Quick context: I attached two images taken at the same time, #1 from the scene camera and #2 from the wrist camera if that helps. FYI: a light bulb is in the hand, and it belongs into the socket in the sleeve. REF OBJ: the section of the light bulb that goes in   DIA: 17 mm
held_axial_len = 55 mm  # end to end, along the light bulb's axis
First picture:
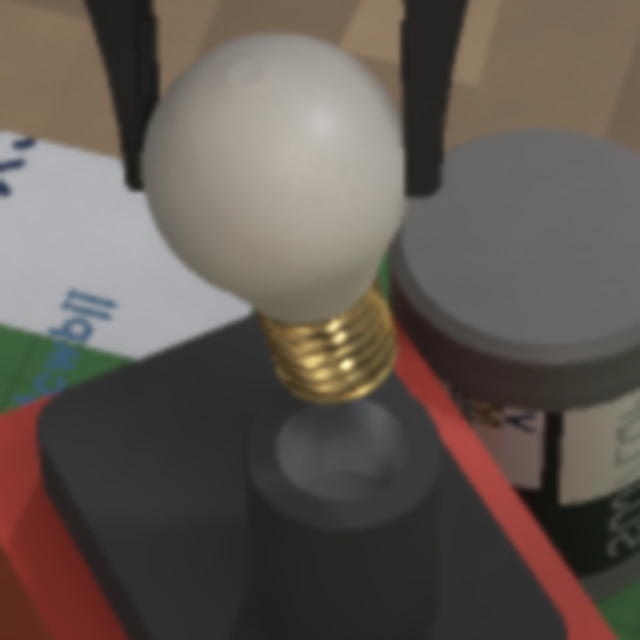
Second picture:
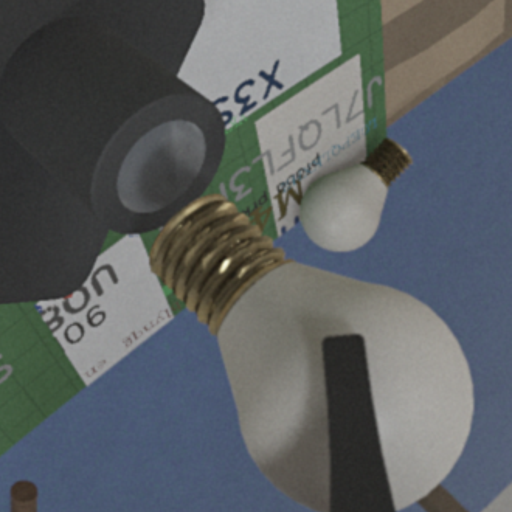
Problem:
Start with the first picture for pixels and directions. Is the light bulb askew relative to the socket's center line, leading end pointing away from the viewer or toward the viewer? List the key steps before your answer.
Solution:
If it were straight, the light bulb would be seen about 39° from end-on
It's seen about 42° from end-on
Its rear end leans 42 - 39 = 3° away from the viewer, so its leading end points toward the viewer
Final answer: toward
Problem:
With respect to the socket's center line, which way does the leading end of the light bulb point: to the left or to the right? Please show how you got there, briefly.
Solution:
Leading end at (338, 359)
50 mm back along its center line: (254, 99)
If it were straight, that would be at (333, 103)
The difference has a component of 78.7 px to the left
At about 8.08 px/mm, that's 78.7 / 8.08 = 9.7 mm
Its rear end leans asin(9.7 / 50) = 11° that way, so its leading end points to the right
Final answer: right
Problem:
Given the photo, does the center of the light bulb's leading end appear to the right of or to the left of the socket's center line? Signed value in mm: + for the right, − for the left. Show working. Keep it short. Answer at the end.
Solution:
Leading end at (338, 359), socket at (342, 447)
Gap along the axis ≈ 12.7 mm
Pushed straight in, it lands at (339, 417)
Its miss has a component of 2.3 px to the left
Scale that way ≈ 7.36 px/mm
Offset = 2.3 / 7.36 = 0.3 mm
Final answer: -0.3
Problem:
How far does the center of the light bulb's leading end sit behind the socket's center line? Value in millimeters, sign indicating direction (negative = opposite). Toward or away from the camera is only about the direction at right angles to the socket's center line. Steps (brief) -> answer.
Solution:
The first picture: leading end at (338, 359), socket at (342, 447)
The second picture: leading end at (187, 232), socket at (162, 167)
Let g be the gap along the axis, d the offset away from the first picture's camera, and s the offset to the right in the first picture
s ≈ -0.3 mm
In the first picture it looks 11.8 mm out along the axis: 0.61 g + 0.79 d = 11.8
In the second picture it looks 9.8 mm out along the axis: 0.76 g - 0.02 d - 0.65 s = 9.8
Solving: g = 12.8 mm, d = 5.1 mm
Final answer: +5.1
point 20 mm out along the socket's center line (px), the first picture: (340, 354)
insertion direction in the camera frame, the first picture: [0.08, 0.70, 0.71]
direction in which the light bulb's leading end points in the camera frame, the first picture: [0.27, 0.71, 0.65]
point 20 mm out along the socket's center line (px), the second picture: (238, 232)
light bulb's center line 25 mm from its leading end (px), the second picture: (296, 340)
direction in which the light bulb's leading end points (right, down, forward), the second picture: [-0.68, -0.71, 0.20]
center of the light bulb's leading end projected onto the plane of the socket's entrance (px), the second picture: (142, 191)
